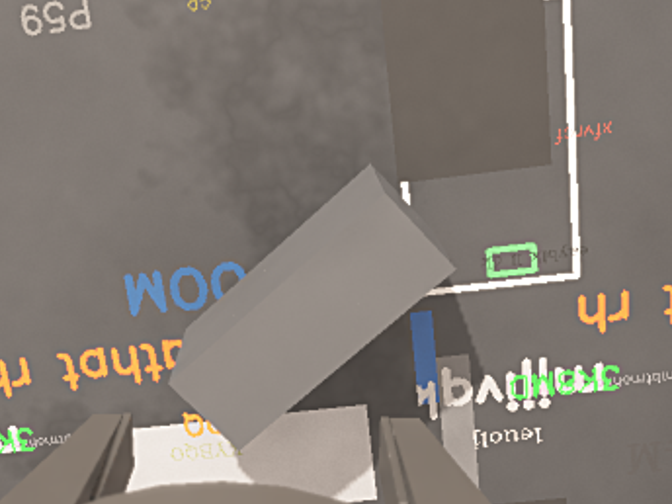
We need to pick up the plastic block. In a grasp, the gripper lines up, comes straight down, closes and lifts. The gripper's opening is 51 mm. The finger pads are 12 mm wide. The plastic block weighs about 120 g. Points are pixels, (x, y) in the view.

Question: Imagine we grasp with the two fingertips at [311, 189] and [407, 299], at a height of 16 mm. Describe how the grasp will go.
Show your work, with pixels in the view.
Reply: Way in: clear.
The fingers overlap it by 30 mm from their tips.
Width at the pads: 32 mm
Once gripped, the pads press on it head-on.
Weight: about 120 g
Center of mass: [307, 301], 25 mm horizontally from the middle of where it's gripped
The pads can hold that.
Answer: It's held firmly, and lifts cleanly.
